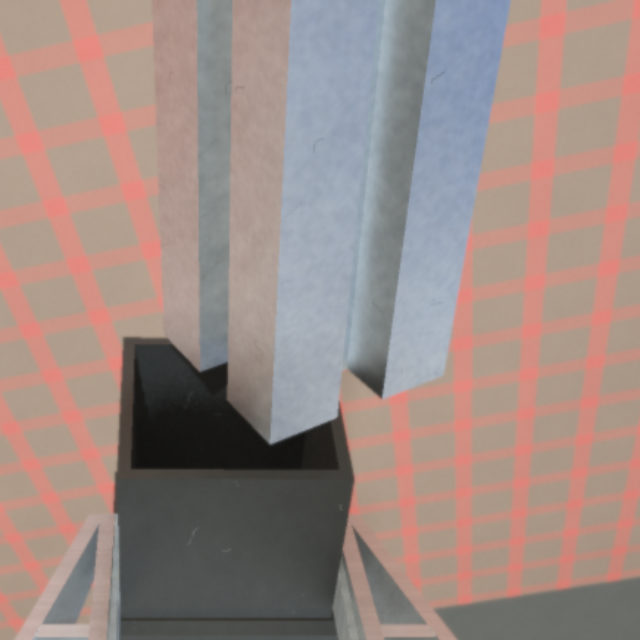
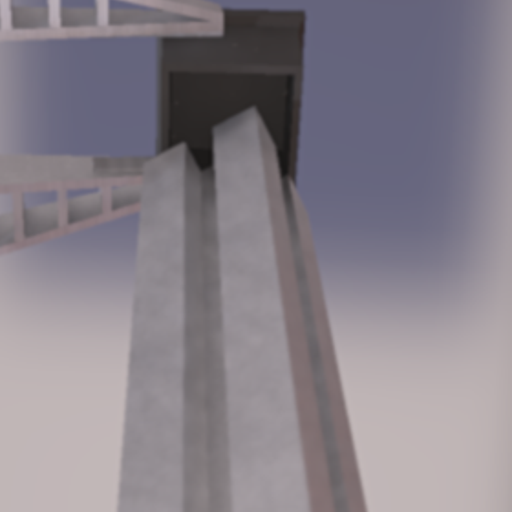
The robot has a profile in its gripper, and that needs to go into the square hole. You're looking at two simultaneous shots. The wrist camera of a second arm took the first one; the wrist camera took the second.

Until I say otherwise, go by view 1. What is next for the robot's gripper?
Tilt the profile's rear end 2 degrees to the right, pivoting on its tip. Turn it 29 degrees clockwise, as seen from its rear end. Move the profile 7 mm to the left. Then push it straight in.
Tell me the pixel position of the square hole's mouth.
(230, 403)
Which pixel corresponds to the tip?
(299, 354)
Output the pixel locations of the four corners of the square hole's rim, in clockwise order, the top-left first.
(134, 344), (316, 345), (339, 470), (130, 469)
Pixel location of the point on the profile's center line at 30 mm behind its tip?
(319, 55)
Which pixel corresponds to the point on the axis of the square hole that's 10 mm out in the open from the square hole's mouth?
(235, 324)
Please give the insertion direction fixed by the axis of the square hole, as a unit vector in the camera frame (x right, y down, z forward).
[-0.02, 0.75, 0.66]
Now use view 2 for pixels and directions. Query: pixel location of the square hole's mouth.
(230, 134)
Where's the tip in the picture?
(226, 188)
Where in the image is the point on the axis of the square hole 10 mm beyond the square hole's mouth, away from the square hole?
(230, 157)
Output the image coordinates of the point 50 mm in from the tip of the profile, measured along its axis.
(236, 323)
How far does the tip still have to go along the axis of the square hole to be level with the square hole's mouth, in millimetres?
7 mm
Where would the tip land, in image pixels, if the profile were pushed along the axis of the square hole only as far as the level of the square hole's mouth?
(226, 172)
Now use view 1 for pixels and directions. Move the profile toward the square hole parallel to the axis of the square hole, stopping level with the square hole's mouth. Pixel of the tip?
(293, 405)
